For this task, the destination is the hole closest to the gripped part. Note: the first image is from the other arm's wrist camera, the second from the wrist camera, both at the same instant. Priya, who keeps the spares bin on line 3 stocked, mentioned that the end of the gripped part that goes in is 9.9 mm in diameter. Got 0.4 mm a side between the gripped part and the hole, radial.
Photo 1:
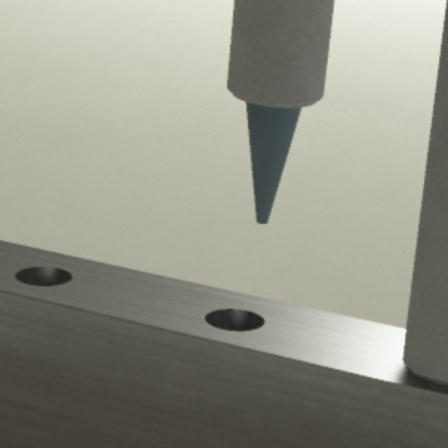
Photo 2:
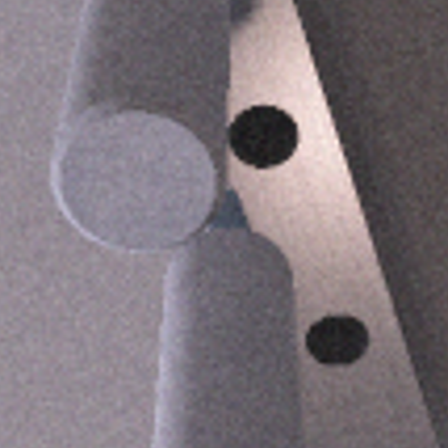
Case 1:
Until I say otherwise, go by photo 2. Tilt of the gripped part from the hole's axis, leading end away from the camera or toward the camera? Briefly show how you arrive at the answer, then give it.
Leading end at (230, 194)
50 mm back along its center line: (228, 415)
If it were straight, that would be at (227, 428)
The difference has a component of 12.3 px toward the camera
At about 7.01 px/mm, that's 12.3 / 7.01 = 1.8 mm
Its tail end leans asin(1.8 / 50) = 2° that way, so its leading end points away from the camera
Answer: away
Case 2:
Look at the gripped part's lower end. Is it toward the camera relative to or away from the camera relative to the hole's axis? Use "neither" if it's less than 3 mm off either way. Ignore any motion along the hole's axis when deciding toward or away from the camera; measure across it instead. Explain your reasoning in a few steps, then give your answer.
Photo 2: leading end at (230, 194), hole at (263, 137)
Photo 1: leading end at (262, 222), hole at (234, 319)
Let g be the gap along the axis, d the offset away from photo 2's camera, and s the offset to the right in photo 2
s ≈ -4.8 mm
In photo 2 it looks 7.6 mm out along the axis: 0.48 g + 0.88 d + 0.02 s = 7.6
In photo 1 it looks 17.1 mm out along the axis: 0.93 g + 0.24 d - 0.27 s = 17.1
Solving: g = 17.2 mm, d = -0.6 mm
Answer: neither
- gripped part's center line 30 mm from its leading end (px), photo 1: (279, 47)
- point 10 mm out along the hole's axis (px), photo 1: (238, 266)
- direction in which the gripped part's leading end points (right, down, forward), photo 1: [-0.08, 0.90, 0.44]
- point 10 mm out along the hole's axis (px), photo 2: (264, 171)
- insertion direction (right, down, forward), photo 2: [0.01, -0.61, 0.79]
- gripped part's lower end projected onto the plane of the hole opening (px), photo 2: (231, 134)
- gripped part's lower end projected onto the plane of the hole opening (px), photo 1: (255, 314)
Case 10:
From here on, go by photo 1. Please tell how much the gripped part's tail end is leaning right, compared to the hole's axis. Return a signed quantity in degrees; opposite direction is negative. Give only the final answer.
1
